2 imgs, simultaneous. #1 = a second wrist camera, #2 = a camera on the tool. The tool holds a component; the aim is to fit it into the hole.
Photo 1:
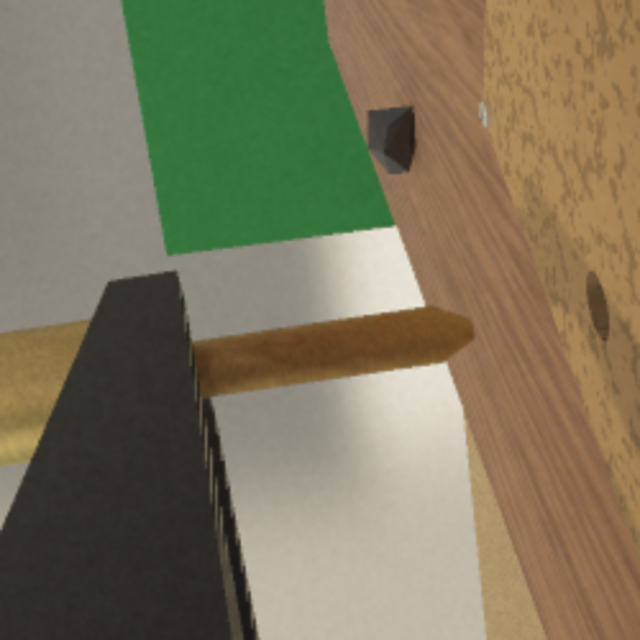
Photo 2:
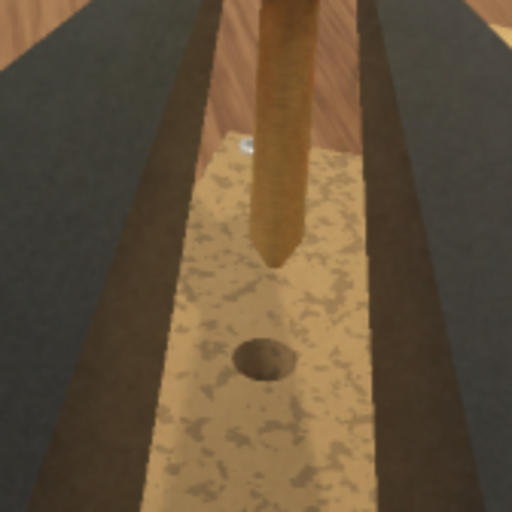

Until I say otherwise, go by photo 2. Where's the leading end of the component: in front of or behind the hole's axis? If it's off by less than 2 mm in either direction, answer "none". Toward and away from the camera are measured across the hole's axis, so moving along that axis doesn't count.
none

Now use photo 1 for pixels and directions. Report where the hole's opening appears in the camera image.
(597, 305)

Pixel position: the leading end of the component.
(472, 329)

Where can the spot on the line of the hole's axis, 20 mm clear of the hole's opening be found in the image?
(420, 327)

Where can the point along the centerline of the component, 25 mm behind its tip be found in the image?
(254, 361)

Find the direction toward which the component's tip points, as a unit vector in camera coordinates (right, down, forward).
[0.98, -0.17, -0.09]

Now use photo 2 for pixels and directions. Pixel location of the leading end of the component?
(274, 263)

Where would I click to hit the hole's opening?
(264, 359)

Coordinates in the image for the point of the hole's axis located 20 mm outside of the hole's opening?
(278, 214)

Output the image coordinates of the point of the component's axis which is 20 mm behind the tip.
(283, 108)

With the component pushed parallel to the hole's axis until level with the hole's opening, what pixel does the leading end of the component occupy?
(264, 366)

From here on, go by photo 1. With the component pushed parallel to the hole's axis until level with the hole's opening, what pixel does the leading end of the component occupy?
(601, 313)
